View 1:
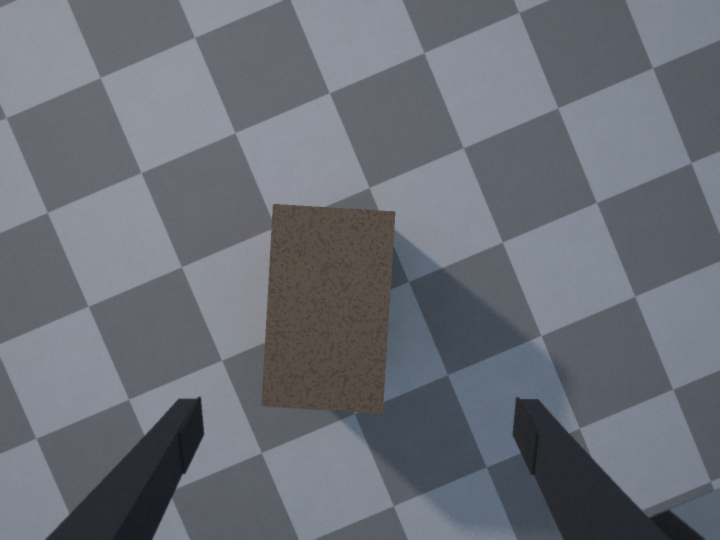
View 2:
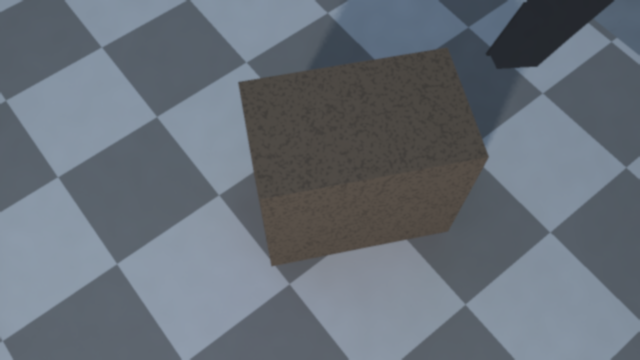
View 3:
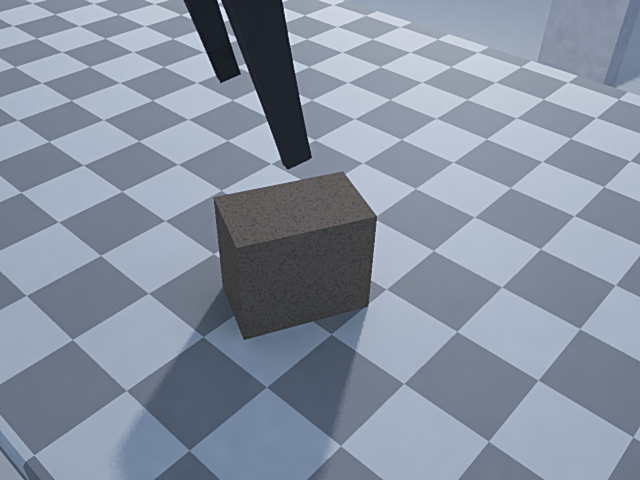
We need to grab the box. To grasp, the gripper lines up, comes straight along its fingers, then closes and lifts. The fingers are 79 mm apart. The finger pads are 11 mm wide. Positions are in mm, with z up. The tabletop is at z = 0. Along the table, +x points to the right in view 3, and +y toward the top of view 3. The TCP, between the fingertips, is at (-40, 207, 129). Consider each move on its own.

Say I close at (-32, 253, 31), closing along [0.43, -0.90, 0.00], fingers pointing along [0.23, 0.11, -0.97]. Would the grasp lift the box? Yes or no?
No

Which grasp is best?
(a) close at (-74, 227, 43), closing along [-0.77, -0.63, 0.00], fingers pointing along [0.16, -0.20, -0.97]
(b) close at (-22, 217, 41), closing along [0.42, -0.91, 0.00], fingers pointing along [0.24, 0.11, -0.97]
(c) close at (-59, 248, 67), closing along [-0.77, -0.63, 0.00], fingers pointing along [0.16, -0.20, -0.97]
(b)

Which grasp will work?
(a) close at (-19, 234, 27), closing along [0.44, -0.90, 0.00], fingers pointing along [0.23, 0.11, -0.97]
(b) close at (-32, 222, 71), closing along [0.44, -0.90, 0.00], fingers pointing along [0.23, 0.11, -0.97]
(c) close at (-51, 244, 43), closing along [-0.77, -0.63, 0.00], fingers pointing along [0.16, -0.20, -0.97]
(a)

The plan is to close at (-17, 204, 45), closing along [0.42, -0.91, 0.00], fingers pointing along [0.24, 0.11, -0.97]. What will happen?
A finger hits the box on the way in.

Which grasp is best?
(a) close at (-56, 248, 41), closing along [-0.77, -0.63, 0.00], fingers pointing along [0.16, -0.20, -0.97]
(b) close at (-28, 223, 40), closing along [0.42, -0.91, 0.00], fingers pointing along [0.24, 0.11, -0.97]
(b)

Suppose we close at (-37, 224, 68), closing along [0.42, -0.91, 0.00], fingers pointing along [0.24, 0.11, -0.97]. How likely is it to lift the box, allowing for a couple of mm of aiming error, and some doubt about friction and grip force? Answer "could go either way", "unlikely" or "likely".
could go either way
